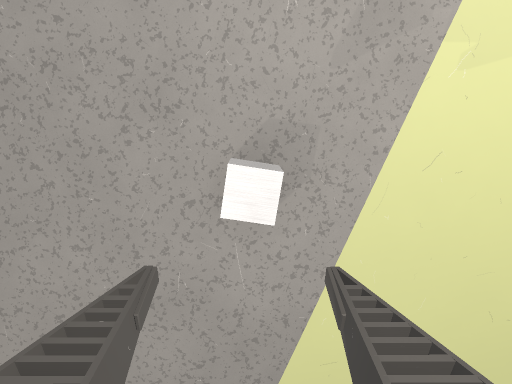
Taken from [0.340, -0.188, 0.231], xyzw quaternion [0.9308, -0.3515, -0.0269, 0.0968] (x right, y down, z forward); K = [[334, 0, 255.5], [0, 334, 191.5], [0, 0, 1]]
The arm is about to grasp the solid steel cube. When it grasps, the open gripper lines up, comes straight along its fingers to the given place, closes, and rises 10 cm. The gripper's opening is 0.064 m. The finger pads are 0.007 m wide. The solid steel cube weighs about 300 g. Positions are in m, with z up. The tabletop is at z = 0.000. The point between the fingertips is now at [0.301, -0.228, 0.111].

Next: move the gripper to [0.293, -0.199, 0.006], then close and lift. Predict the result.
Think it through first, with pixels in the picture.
Open fingertips: [161, 182] and [255, 183]
Their height above the table: 0.006 m
Way in: a finger hits the solid steel cube at [258, 209].
Answer: A finger hits the solid steel cube on the way in.

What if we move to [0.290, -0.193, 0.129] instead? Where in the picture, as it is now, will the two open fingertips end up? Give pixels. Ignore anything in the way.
[40, 241] and [242, 242]

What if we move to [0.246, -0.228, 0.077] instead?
[99, 309] and [227, 310]
